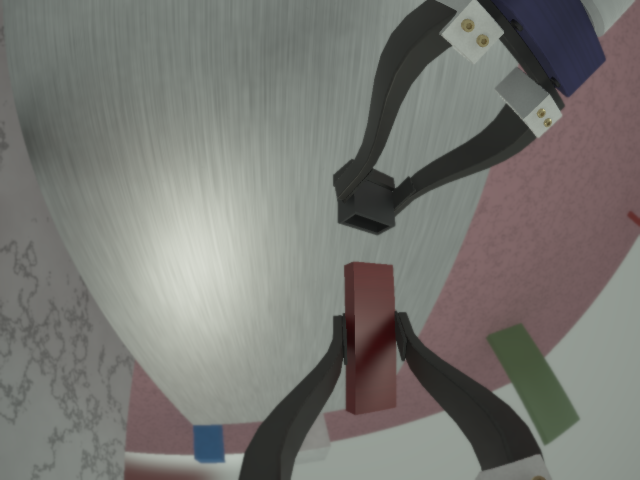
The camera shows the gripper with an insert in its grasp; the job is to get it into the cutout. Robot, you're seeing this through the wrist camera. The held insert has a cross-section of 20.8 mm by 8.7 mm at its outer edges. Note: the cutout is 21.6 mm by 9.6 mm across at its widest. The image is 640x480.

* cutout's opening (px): (367, 225)
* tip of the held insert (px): (368, 265)
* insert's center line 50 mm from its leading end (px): (371, 377)
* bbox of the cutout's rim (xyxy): [343, 215, 390, 233]
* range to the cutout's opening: 14.7 cm
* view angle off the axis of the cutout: 63°
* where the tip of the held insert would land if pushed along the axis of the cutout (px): (366, 222)
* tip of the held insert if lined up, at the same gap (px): (369, 266)
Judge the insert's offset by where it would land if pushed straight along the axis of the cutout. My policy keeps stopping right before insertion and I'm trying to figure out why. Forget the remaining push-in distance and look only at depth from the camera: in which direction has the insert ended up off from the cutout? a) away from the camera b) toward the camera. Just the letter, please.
b
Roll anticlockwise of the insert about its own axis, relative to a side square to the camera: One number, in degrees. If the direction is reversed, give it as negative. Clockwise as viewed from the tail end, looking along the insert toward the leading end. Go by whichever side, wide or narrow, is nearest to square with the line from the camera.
-32
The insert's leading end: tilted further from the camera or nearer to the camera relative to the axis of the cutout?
nearer
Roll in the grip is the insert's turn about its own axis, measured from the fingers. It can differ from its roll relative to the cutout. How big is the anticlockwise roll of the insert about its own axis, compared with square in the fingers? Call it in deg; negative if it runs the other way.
-27
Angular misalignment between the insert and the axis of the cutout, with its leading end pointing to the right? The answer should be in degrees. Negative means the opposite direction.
0
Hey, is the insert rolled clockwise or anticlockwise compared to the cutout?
anticlockwise
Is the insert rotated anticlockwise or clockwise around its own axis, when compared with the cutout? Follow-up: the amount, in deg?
anticlockwise, 9°
